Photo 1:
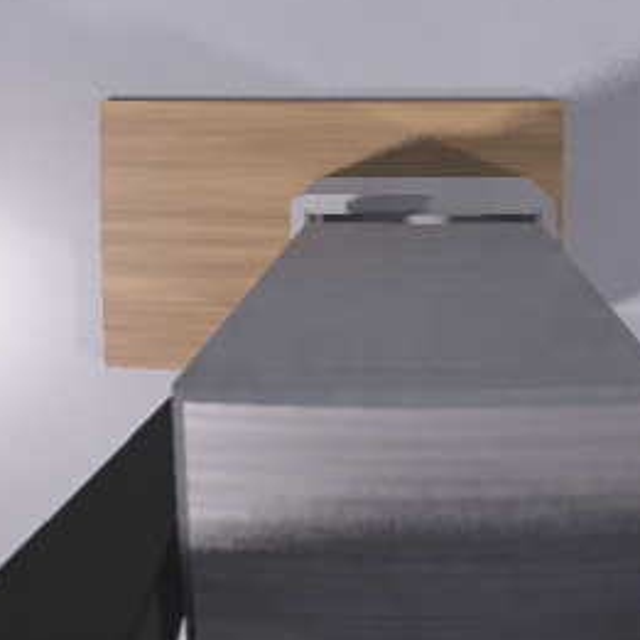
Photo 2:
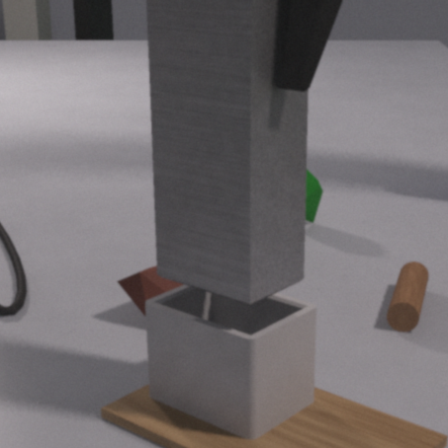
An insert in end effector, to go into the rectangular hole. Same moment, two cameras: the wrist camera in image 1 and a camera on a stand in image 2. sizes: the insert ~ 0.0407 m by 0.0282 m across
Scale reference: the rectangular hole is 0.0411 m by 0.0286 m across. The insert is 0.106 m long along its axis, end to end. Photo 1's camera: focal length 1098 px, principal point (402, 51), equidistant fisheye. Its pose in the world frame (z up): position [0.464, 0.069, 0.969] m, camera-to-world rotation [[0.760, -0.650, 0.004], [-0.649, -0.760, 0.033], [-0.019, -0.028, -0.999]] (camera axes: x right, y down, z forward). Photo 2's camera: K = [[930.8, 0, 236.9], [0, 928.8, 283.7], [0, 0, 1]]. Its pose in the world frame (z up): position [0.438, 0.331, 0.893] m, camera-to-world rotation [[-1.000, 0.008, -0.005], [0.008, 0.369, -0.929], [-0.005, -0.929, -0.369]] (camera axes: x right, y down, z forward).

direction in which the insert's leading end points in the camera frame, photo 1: [0.02, 0.03, 1.00]
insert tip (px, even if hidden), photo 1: (423, 302)
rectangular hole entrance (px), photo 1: (423, 292)
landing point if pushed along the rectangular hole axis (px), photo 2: (230, 303)
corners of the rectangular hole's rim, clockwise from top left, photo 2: (157, 301), (212, 278), (304, 306), (250, 333)
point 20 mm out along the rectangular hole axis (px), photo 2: (229, 248)
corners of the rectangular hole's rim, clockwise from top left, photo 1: (310, 215), (535, 215), (533, 367), (311, 367)
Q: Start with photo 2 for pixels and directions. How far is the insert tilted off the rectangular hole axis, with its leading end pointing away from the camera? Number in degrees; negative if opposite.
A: -0.1
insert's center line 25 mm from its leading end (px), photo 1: (423, 334)
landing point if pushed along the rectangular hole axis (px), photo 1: (423, 292)
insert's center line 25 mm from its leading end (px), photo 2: (229, 208)
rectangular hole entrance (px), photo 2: (230, 303)
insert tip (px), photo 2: (230, 279)
